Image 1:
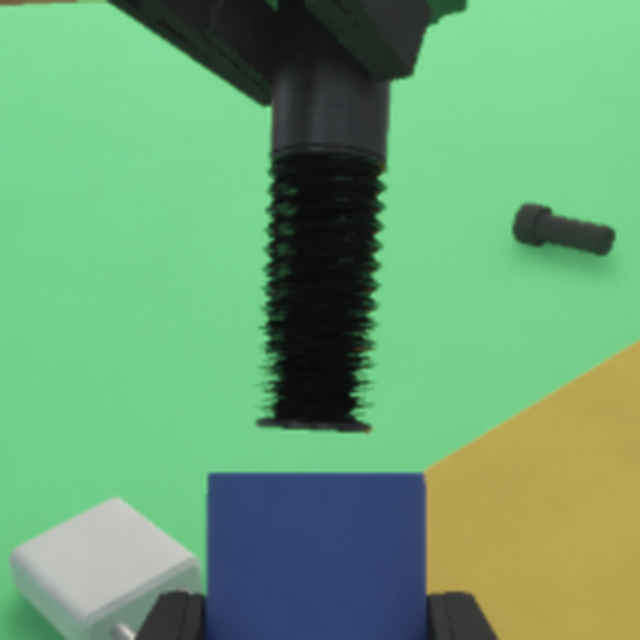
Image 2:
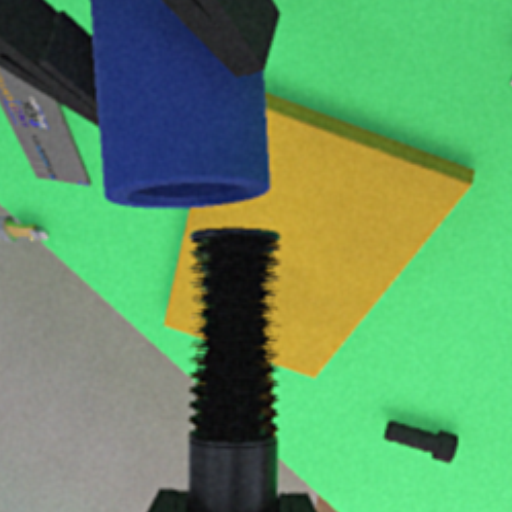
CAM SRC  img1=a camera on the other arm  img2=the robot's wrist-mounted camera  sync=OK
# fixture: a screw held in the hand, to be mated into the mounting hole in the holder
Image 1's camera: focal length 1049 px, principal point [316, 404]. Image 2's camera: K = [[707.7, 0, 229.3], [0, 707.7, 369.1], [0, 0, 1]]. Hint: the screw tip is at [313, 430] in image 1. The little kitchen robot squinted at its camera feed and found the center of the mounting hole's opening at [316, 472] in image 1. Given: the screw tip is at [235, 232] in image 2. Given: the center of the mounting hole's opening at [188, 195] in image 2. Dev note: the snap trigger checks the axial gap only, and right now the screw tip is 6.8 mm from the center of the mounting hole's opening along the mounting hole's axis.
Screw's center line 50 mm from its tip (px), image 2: [233, 467]
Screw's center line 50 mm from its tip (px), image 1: [330, 124]
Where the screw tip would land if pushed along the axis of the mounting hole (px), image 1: [313, 472]

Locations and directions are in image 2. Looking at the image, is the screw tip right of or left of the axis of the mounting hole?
Right

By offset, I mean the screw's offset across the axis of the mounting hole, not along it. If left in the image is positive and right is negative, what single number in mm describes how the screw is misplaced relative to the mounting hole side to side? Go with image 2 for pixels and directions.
-9 mm

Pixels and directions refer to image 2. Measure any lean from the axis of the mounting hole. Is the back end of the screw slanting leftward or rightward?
It slants leftward.

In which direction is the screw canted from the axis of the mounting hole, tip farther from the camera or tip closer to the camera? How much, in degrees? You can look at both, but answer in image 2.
0 degrees

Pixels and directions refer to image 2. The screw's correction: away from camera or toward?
Toward the camera.

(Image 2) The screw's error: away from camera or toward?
Away from the camera.
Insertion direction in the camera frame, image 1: [0.00, 1.00, -0.06]
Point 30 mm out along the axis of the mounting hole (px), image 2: [197, 347]
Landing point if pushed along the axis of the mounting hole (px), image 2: [233, 200]
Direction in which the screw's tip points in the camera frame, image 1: [-0.06, 1.00, -0.02]
